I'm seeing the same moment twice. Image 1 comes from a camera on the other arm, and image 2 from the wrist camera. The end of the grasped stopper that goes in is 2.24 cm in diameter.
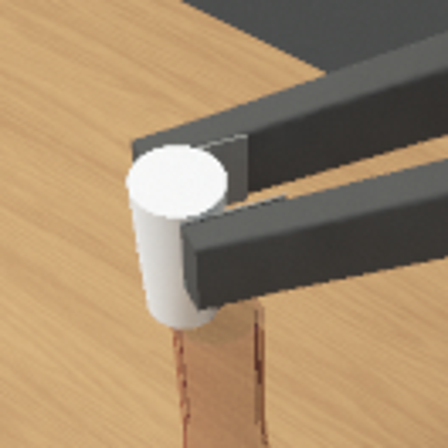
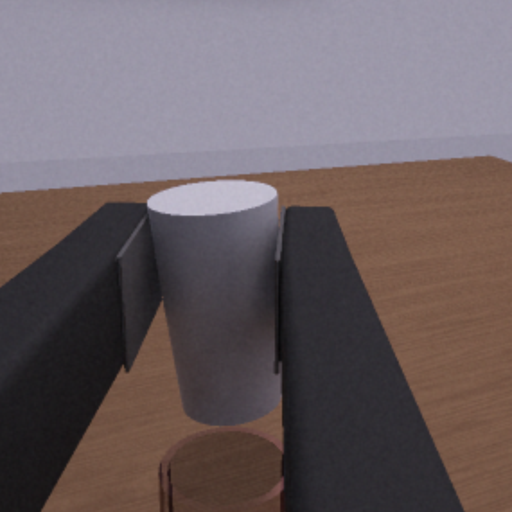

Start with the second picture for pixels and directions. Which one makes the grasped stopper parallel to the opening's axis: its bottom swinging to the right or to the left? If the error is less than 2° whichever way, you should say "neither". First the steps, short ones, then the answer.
Bottom at (232, 397)
30 mm back along its center line: (219, 259)
If it were straight, that would be at (233, 259)
The difference has a component of 14.0 px to the left
At about 5.32 px/mm, that's 14.0 / 5.32 = 2.6 mm
Its tail end leans asin(2.6 / 30) = 5° that way, so its bottom points to the right
=> left
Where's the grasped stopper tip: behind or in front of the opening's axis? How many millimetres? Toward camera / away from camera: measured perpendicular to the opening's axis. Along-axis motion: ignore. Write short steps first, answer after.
The second picture: bottom at (232, 397), opening at (227, 465)
The first picture: bottom at (184, 300), opening at (217, 315)
Let g be the gap along the axis, d the offset away from the second picture's camera, and s the offset to the right in the second picture
s ≈ 1.0 mm
In the second picture it looks 13.1 mm out along the axis: 0.8 g + 0.6 d = 13.1
In the first picture it looks -8.7 mm across the axis (right is positive): -0.9 d - 0.43 s = -8.7
Solving: g = 9.5 mm, d = 9.2 mm
=> 9.2 mm behind
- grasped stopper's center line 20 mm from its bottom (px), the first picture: (181, 247)
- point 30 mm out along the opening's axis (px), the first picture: (211, 231)
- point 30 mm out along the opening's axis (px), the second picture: (227, 326)
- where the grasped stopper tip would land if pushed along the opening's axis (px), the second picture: (232, 437)
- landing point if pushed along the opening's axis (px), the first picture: (186, 324)
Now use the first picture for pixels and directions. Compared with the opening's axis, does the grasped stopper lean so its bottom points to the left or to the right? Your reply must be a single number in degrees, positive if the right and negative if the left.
-1
